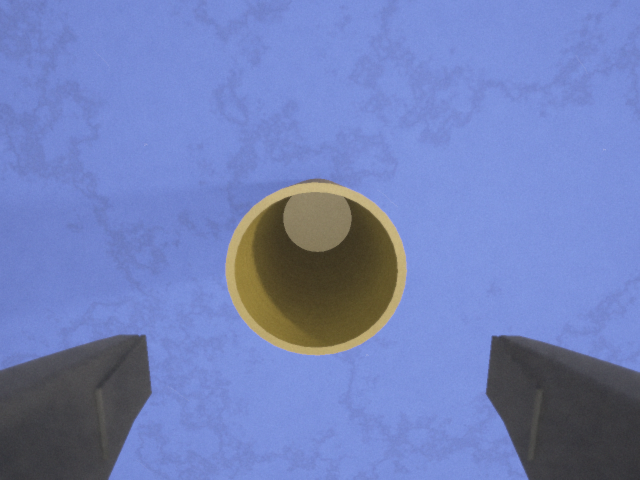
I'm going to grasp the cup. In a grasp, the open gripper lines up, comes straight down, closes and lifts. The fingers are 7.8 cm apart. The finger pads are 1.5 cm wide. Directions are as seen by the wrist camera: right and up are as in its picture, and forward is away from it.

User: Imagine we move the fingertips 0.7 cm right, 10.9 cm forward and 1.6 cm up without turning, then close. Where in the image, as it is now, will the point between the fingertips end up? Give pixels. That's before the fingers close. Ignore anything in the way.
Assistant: (335, 266)

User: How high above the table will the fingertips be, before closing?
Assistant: 7.5 cm

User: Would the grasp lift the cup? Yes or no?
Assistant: No

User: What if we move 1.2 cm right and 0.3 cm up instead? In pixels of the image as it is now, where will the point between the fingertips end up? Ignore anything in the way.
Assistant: (371, 349)

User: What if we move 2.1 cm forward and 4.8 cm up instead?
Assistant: (319, 168)
